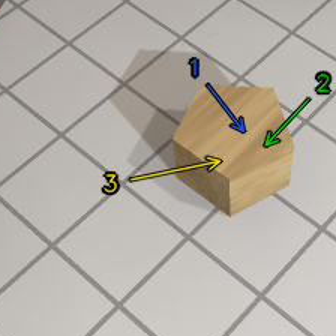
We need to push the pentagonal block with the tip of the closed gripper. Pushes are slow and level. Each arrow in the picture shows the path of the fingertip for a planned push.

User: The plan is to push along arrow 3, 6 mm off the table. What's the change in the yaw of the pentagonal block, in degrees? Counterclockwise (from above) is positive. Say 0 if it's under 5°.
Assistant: 0
